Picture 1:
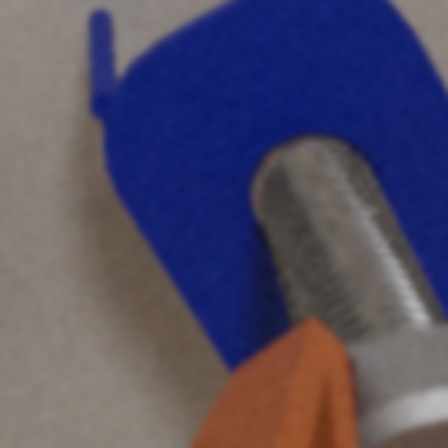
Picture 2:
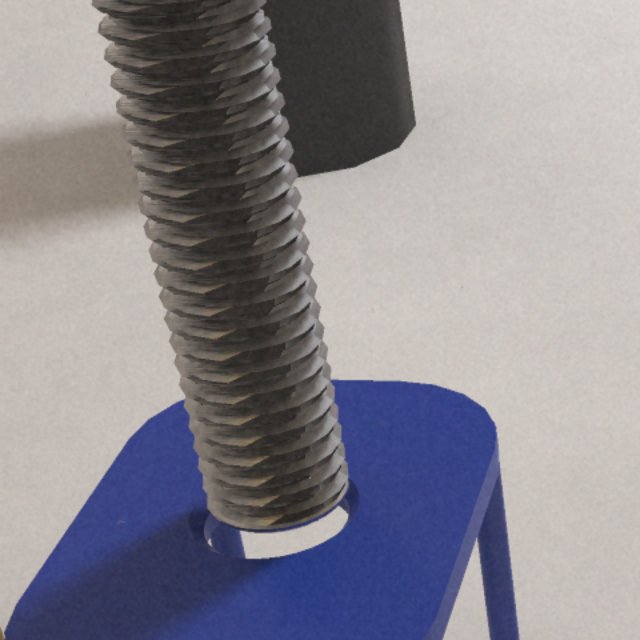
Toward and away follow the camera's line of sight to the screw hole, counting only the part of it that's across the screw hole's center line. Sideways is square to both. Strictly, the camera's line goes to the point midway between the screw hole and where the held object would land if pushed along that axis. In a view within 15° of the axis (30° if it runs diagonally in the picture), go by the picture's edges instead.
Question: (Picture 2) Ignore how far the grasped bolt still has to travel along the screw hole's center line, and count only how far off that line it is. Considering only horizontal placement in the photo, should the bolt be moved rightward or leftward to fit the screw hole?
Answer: It should be moved leftward.

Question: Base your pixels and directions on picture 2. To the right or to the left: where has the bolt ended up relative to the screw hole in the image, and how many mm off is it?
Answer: To the right, 1.1 mm

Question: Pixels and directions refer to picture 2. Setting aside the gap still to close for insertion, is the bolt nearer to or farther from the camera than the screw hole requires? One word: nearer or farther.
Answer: farther

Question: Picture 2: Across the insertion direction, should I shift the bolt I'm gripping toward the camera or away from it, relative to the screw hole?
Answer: I should shift it toward the camera.

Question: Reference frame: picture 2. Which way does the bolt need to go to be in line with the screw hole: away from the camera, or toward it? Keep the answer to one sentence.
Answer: It needs to go toward the camera.
